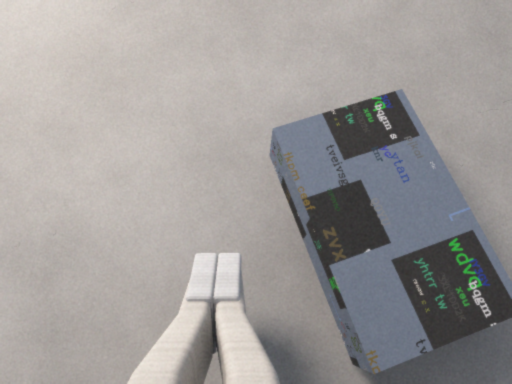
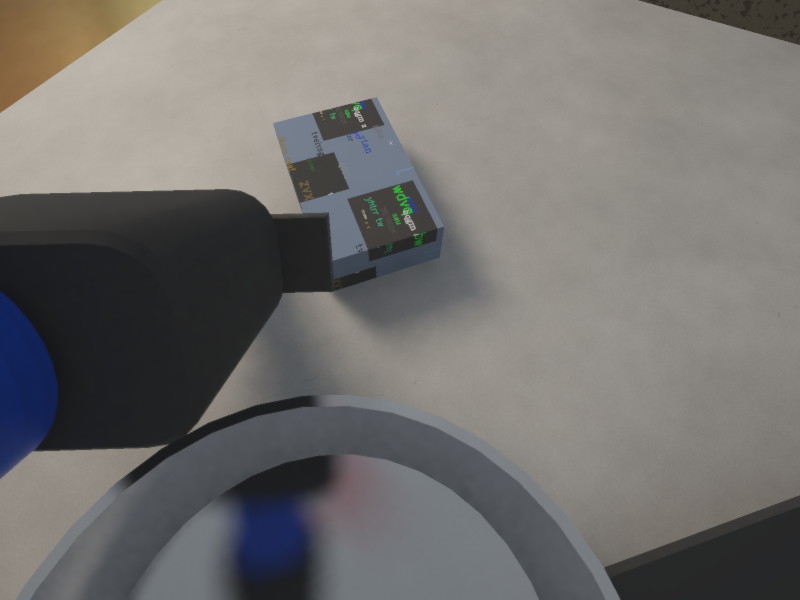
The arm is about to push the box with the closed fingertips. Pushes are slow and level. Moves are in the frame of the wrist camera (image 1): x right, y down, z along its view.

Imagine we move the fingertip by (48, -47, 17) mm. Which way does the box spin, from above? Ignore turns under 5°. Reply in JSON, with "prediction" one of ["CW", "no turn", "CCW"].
{"prediction": "CW"}

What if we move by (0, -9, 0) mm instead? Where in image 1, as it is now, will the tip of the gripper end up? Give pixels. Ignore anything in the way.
(219, 252)

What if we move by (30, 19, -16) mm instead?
(321, 360)
